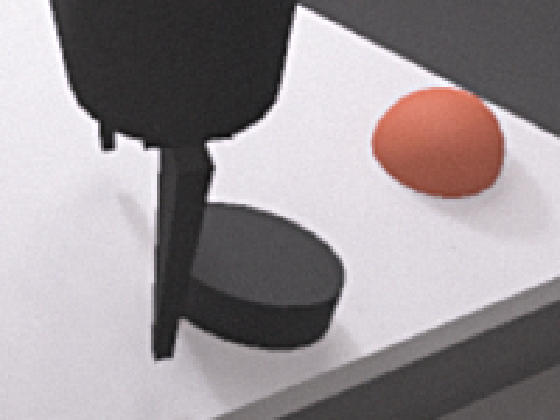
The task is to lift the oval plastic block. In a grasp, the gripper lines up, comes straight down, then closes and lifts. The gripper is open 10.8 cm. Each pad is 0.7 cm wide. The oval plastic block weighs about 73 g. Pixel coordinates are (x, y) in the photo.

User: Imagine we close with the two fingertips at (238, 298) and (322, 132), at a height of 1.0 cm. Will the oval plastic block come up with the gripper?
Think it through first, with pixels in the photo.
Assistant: Way in: a finger hits the oval plastic block at (247, 277).
Answer: No.
